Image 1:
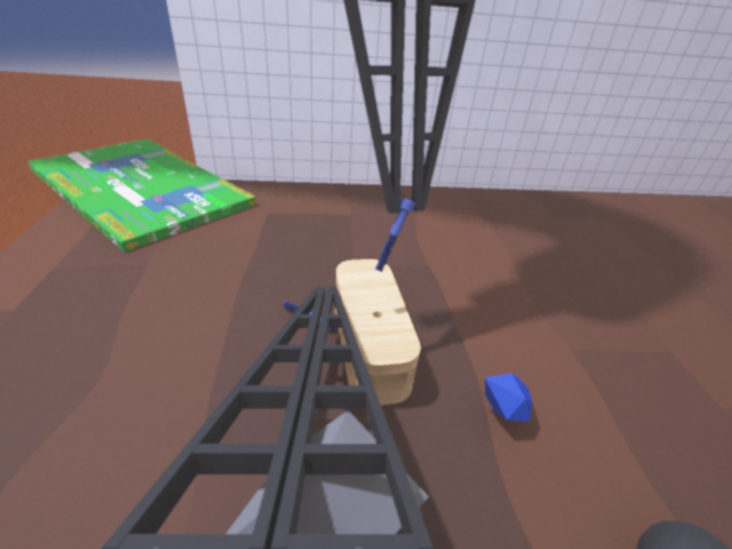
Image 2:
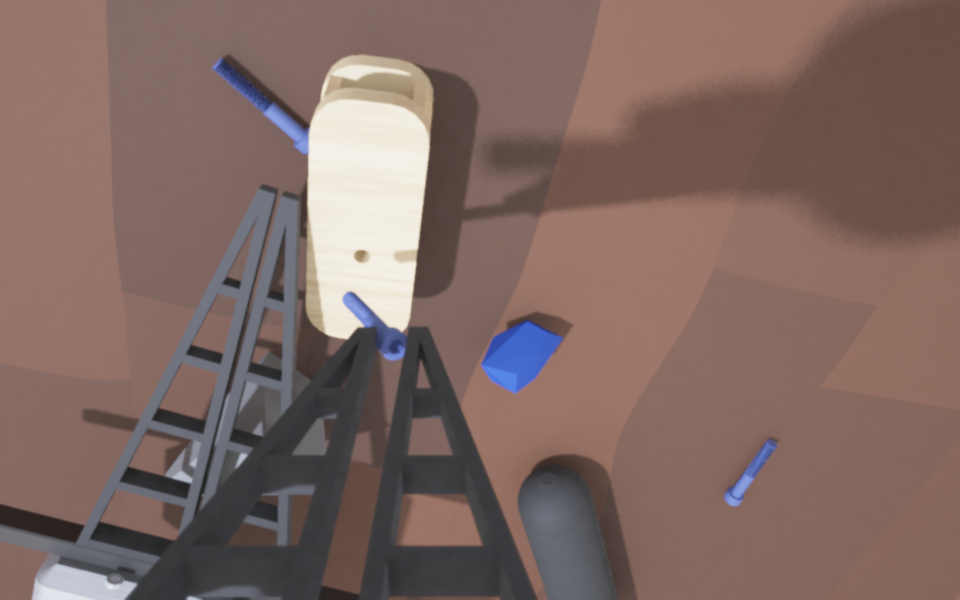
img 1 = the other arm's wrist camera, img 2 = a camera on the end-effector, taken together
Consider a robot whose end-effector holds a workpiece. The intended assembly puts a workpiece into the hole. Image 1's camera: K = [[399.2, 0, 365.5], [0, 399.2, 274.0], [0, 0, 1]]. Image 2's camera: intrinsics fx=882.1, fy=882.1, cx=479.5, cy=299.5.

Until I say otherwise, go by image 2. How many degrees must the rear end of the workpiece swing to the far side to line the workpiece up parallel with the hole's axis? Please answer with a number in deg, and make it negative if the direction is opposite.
23
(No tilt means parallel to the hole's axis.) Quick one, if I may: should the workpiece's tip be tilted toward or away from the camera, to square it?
Toward
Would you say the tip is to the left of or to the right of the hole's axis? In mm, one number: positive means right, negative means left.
-1.1
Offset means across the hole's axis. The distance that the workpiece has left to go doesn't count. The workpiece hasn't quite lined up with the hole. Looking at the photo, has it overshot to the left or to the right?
It has overshot to the left.
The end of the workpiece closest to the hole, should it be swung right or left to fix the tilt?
It should be swung right.
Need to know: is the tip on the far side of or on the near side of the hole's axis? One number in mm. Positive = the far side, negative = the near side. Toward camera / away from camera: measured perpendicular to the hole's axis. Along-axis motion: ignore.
-3.1
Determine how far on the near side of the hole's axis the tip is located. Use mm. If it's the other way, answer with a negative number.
3.1
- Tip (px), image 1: [378, 270]
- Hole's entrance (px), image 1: [377, 314]
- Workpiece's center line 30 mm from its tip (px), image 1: [407, 203]
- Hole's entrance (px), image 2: [362, 256]
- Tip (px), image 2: [349, 298]
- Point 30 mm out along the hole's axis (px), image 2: [348, 331]
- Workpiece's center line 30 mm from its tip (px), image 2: [394, 344]
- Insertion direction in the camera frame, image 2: [0.00, -0.62, 0.79]
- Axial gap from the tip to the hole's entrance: 21.8 mm
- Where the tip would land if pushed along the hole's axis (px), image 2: [359, 246]
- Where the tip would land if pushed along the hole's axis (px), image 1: [374, 310]
